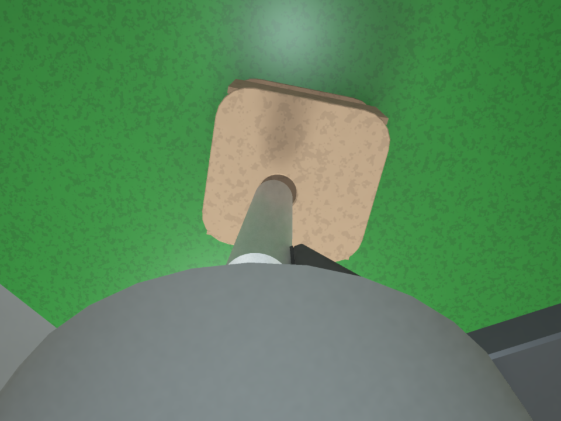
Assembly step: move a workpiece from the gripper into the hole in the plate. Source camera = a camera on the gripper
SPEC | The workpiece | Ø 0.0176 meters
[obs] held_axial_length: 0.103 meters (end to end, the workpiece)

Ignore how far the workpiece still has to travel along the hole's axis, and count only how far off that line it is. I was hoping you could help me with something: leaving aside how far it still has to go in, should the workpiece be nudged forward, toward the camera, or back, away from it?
back
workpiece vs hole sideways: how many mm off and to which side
1.8 mm, left
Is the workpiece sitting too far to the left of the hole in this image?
Yes
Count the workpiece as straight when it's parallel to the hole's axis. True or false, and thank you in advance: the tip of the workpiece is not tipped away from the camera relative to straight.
False
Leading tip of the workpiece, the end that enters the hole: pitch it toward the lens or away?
Toward the lens
